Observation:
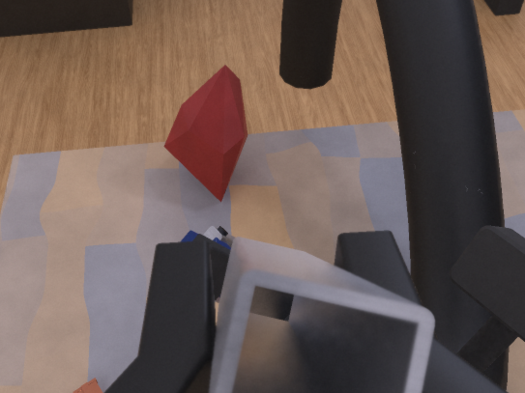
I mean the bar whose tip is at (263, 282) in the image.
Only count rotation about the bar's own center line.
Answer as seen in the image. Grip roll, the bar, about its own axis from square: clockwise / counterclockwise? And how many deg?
clockwise, 15.9°
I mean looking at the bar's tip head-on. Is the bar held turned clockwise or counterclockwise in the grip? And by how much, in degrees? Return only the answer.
counterclockwise, 15.9°
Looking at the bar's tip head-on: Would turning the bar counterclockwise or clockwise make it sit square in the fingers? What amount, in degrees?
clockwise, 15.9°
